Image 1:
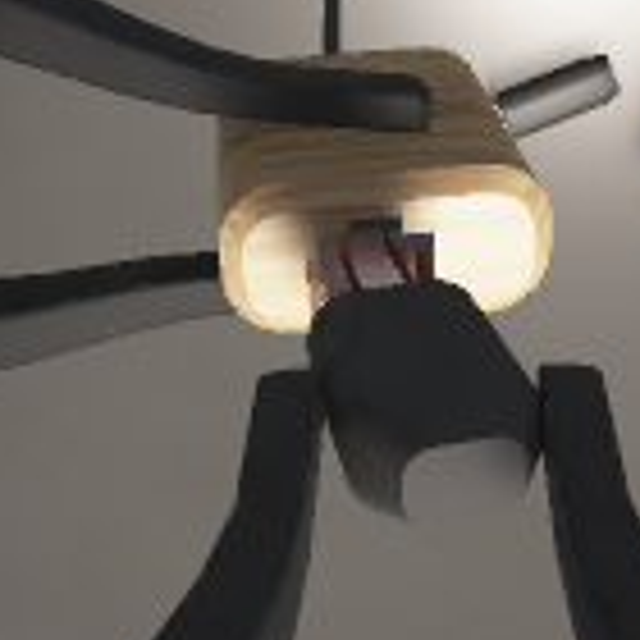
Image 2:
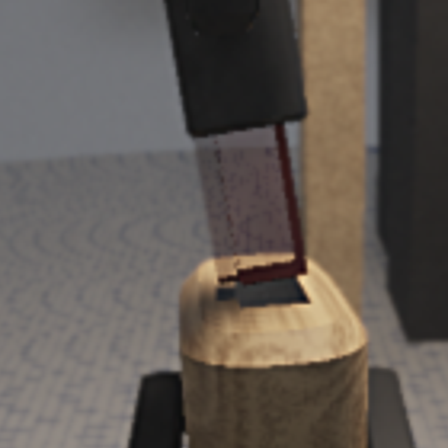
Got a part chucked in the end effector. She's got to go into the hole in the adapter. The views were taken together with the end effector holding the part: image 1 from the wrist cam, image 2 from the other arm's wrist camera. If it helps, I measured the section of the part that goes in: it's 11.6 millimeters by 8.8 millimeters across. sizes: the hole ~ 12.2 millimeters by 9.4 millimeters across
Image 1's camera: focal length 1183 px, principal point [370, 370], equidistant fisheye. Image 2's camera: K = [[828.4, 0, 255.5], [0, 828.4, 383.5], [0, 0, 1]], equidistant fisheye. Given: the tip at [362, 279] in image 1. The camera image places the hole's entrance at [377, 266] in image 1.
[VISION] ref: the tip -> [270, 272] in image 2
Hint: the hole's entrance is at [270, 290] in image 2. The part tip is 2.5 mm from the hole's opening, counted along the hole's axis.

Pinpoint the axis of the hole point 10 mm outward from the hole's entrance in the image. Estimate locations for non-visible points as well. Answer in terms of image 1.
[389, 315]
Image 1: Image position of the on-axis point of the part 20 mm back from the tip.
[406, 365]
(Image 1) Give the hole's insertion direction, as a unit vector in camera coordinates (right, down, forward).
[-0.12, -0.56, 0.82]
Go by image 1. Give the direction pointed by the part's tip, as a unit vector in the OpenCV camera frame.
[-0.20, -0.45, 0.87]
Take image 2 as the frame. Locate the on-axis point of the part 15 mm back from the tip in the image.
[246, 129]
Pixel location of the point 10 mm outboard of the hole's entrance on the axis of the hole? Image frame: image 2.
[266, 197]
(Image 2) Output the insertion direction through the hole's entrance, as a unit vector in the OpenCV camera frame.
[0.05, 0.93, 0.37]
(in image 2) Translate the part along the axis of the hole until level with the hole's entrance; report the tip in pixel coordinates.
[271, 294]
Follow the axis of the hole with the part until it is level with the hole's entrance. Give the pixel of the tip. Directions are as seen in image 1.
[359, 268]
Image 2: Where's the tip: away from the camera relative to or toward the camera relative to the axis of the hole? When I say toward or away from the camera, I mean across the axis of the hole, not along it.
toward
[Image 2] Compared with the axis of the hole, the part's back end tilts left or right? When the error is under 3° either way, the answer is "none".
left
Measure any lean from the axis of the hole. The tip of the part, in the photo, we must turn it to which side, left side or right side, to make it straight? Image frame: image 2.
left
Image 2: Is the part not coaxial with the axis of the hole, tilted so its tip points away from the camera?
no
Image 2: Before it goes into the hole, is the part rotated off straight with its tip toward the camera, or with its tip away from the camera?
It's rotated with its tip toward the camera.
